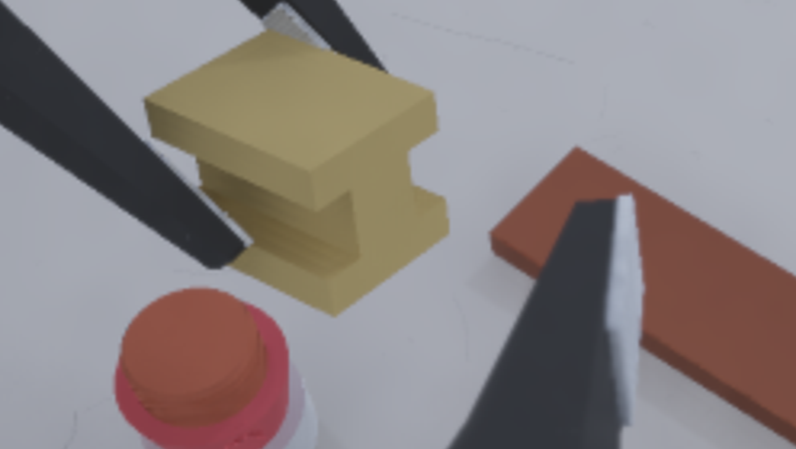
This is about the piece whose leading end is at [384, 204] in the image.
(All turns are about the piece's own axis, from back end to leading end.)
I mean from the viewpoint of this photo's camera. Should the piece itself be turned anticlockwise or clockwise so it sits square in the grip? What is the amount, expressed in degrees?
anticlockwise, 16°
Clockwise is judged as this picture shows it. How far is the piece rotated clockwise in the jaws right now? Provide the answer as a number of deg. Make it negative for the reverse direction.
+16
